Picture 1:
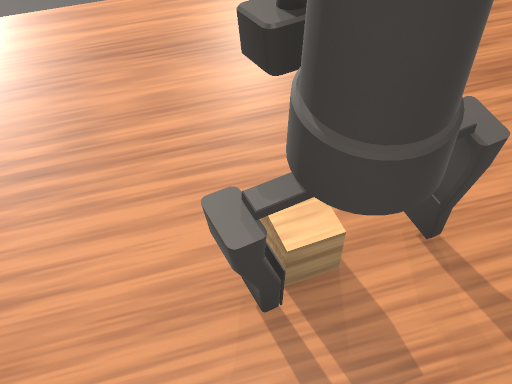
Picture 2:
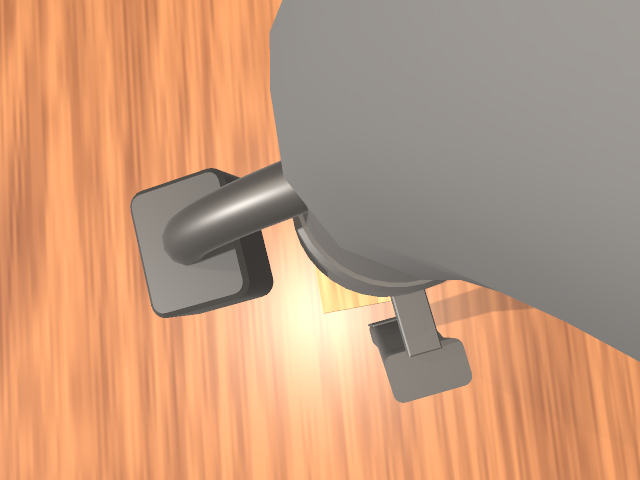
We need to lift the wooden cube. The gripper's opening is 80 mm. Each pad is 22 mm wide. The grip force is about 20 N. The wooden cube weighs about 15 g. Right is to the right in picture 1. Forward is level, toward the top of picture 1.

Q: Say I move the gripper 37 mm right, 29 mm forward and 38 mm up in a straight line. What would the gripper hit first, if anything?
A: The wooden cube
